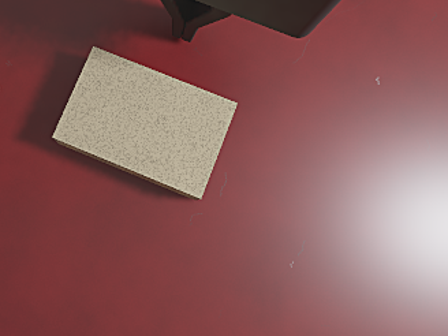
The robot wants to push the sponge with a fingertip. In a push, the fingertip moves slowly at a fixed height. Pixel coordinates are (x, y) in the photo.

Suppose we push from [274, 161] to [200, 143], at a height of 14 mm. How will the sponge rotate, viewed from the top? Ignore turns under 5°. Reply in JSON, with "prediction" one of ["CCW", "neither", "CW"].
{"prediction": "neither"}
